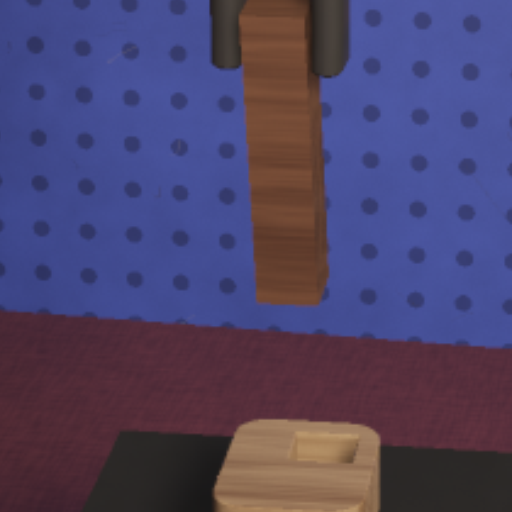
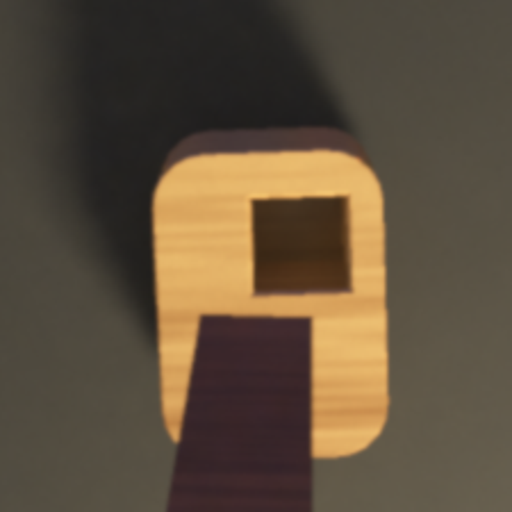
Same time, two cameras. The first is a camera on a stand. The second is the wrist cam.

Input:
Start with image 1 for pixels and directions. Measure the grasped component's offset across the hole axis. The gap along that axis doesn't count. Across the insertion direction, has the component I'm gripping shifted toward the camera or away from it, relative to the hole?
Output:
It has shifted toward the camera.
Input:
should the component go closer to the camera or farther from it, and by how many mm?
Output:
farther from the camera, 5.7 mm
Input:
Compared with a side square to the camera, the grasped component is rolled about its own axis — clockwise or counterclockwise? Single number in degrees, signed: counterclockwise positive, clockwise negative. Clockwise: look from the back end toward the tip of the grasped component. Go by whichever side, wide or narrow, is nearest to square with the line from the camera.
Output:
-12
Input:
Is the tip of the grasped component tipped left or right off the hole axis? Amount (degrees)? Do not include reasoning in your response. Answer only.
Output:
3° right
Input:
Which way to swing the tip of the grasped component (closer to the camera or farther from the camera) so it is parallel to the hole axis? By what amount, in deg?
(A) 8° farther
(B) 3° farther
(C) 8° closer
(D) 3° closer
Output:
C
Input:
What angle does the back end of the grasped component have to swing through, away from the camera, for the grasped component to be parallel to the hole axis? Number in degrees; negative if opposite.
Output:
8
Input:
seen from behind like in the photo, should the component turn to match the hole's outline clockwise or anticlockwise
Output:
anticlockwise
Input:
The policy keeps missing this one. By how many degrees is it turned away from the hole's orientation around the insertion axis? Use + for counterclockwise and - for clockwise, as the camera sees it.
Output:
-3°
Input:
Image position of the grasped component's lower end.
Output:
(293, 289)
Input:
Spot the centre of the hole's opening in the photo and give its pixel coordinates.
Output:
(323, 447)
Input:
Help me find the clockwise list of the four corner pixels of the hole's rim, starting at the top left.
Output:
(297, 432), (358, 436), (351, 462), (288, 458)
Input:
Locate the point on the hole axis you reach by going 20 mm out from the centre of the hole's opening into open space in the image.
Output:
(324, 374)
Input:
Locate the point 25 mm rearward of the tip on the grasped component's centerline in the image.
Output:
(288, 198)
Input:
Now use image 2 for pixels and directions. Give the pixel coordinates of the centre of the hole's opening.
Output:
(299, 244)
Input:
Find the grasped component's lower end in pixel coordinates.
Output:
(255, 367)
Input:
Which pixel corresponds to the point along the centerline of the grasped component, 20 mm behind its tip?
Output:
(250, 436)
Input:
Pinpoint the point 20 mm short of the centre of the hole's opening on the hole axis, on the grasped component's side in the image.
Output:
(302, 273)
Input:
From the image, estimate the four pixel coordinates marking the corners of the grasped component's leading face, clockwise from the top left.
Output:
(200, 313), (312, 316), (310, 419), (199, 415)
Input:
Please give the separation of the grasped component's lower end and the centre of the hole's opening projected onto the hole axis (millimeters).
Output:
44.8
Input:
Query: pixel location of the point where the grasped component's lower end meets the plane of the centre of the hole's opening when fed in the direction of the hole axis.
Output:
(257, 285)
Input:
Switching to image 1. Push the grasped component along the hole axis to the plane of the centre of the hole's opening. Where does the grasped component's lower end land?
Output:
(292, 456)
